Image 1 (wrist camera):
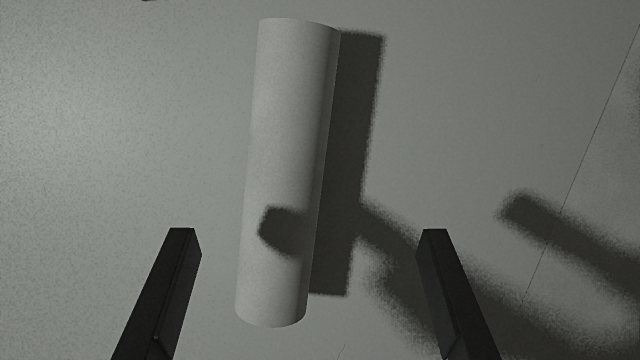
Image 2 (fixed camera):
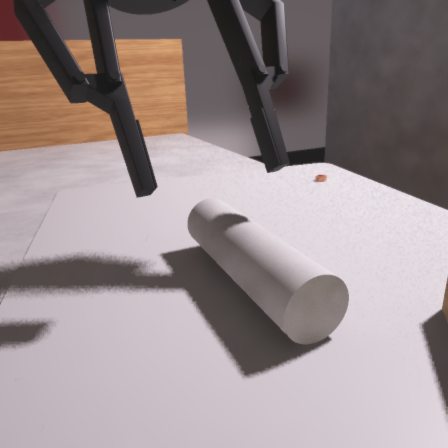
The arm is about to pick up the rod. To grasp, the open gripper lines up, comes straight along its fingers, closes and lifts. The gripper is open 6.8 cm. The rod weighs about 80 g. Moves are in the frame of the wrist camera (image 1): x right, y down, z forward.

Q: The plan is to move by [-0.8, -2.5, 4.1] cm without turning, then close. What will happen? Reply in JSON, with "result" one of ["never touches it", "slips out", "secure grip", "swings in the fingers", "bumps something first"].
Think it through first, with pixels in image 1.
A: Open fingertips: [212, 164] and [372, 165]
Their height above the table: 1.0 cm
Way in: clear.
The fingers overlap it by 2.8 cm from their tips.
Width at the pads: 3.2 cm
Once gripped, the pads press on it about 5° from head-on.
Weight: about 80 g
Center of mass: [284, 178]
The pads can hold that.
Answer: {"result": "secure grip"}

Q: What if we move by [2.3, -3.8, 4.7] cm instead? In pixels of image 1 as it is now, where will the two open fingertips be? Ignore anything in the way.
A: [286, 136] and [440, 137]

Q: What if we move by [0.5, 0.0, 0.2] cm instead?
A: [217, 241] and [433, 242]
